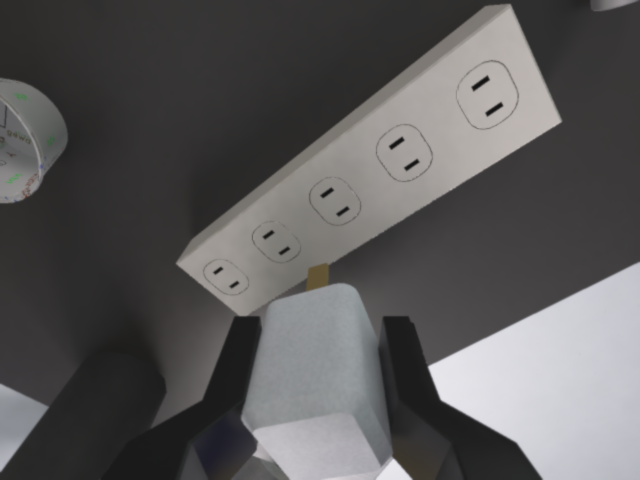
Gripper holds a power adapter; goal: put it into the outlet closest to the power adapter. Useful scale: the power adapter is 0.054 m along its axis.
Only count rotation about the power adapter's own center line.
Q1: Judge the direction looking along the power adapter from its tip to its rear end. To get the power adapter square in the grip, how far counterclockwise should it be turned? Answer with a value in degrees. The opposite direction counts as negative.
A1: 21
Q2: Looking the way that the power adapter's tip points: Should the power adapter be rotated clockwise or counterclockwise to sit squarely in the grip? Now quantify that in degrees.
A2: clockwise, 21°
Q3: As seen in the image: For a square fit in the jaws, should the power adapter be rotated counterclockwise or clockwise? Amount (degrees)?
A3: clockwise, 21°
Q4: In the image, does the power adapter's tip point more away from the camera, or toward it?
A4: away
